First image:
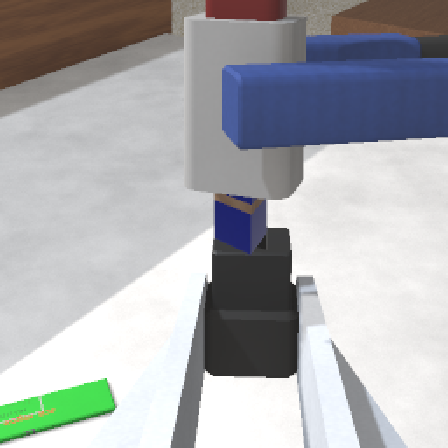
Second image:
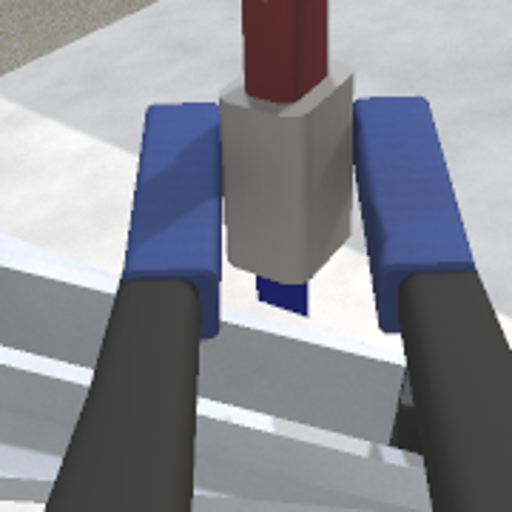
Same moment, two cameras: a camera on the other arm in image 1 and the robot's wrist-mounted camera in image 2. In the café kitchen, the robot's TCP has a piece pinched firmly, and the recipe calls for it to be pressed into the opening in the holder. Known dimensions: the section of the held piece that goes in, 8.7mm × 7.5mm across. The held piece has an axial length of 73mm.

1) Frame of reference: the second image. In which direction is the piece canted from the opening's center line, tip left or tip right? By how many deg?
0°
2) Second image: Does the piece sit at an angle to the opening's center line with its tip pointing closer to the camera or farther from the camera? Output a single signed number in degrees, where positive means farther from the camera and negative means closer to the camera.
0
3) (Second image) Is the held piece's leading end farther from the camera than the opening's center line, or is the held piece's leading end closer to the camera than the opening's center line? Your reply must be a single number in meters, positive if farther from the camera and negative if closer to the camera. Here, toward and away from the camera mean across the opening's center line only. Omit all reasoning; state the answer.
0.0049
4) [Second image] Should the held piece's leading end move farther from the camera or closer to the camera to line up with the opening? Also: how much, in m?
Closer, 0.0049 m
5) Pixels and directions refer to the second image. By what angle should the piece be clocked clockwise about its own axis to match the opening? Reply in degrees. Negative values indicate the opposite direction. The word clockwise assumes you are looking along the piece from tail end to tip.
-17
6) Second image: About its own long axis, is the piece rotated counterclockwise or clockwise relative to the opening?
Clockwise
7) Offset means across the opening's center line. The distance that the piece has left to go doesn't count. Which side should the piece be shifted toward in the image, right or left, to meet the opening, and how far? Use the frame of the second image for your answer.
Right, 23.1 mm
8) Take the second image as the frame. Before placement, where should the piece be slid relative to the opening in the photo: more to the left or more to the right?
It should be slid more to the right.
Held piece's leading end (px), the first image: [243, 242]
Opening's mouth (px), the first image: [252, 238]
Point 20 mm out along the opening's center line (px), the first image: [253, 136]
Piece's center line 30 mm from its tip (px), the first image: [245, 55]
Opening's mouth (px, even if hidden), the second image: [449, 378]
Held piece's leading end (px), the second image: [291, 300]
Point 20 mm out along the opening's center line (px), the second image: [457, 265]
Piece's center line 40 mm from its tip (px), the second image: [286, 53]
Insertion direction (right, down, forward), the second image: [0.04, 0.87, 0.50]
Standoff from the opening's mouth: 0.0091 m
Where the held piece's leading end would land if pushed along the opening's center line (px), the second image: [292, 349]
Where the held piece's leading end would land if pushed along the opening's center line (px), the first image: [243, 296]
